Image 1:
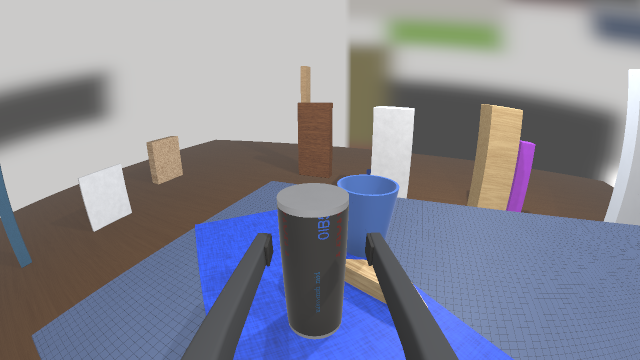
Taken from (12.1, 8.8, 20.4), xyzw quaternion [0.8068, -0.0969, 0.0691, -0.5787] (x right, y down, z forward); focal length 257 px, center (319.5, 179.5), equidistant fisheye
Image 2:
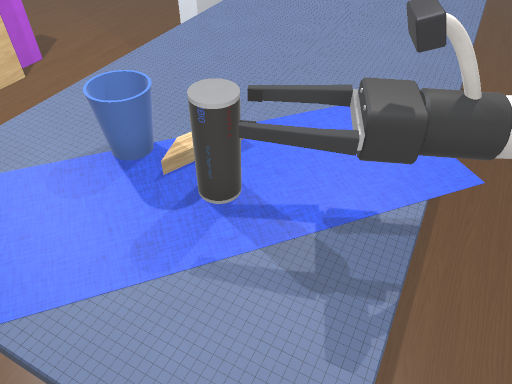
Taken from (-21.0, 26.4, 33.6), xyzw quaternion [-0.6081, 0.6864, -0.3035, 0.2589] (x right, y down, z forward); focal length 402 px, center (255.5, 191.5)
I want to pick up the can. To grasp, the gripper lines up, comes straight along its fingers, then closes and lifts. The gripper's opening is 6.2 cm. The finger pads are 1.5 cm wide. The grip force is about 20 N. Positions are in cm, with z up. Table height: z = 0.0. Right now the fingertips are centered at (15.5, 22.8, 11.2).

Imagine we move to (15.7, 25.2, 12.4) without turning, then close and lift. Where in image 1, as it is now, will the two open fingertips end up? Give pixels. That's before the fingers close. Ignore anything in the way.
(272, 210) and (357, 210)

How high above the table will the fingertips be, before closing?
12.4 cm

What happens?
It's held firmly, and lifts cleanly.
